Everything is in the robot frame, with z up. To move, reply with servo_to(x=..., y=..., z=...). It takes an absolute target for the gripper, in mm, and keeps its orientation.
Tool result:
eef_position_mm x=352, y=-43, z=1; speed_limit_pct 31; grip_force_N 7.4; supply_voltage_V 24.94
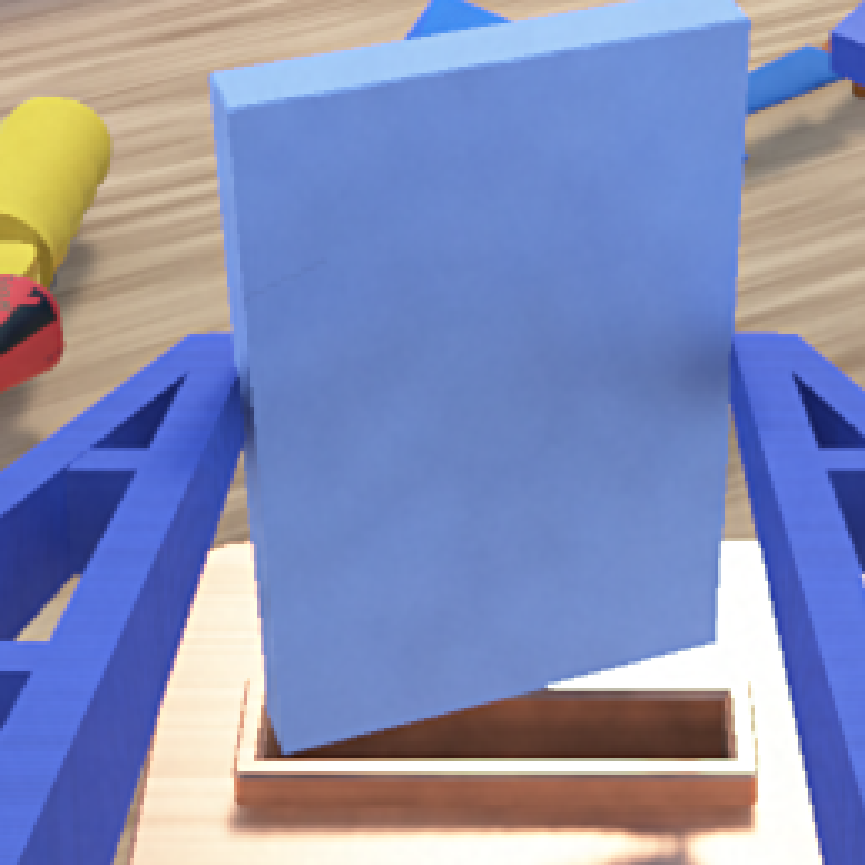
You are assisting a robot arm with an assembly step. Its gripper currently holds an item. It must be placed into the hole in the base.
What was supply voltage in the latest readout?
24.94 V
